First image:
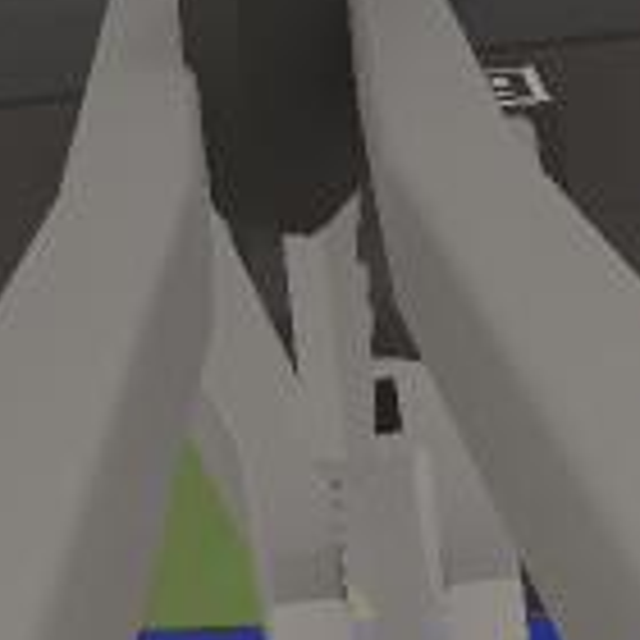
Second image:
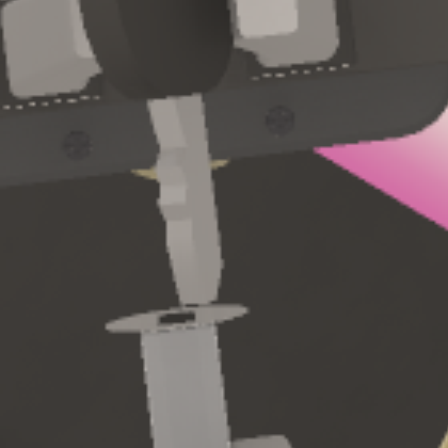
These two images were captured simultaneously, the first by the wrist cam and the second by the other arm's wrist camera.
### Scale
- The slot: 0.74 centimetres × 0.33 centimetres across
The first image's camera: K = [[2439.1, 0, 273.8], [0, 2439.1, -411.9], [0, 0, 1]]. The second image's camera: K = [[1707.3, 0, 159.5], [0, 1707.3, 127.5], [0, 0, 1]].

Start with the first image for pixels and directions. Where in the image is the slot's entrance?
[375, 406]
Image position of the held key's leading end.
[350, 472]
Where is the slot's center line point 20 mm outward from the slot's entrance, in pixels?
[347, 135]
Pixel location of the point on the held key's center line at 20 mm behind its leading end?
[321, 189]
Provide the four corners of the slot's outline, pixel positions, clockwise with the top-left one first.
[347, 382], [394, 377], [404, 432], [355, 438]
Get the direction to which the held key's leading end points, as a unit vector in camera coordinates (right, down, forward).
[0.10, 0.98, 0.19]
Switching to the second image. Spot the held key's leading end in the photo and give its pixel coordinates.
[198, 302]
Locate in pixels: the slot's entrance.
[176, 318]
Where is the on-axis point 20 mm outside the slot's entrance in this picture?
[149, 95]
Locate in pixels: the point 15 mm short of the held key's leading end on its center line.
[179, 144]
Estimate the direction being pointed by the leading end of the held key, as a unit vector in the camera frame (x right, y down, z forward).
[0.12, 0.99, 0.02]
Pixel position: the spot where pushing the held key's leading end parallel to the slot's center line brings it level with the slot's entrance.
[198, 304]
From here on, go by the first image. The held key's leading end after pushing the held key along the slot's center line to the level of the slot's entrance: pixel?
[351, 474]
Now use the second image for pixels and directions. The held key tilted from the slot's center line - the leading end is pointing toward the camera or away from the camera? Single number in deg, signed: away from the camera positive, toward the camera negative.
0
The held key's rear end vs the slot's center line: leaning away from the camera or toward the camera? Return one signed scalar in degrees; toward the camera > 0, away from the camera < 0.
0
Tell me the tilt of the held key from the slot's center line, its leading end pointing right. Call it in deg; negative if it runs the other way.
0
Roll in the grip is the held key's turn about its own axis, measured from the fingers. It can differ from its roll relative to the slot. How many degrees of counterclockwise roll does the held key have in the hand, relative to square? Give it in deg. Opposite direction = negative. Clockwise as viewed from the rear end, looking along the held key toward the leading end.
-26
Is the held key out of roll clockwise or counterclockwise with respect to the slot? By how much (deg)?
Clockwise, 26°
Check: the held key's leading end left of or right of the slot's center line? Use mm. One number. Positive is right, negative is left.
2.2
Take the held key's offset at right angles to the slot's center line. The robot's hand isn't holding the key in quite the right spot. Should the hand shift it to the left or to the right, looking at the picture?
It should shift it to the left.
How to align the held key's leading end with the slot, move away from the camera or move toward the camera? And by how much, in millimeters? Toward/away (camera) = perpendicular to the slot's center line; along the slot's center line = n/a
Toward, 8.2 mm
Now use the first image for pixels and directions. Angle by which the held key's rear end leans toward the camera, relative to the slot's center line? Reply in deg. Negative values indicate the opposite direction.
0
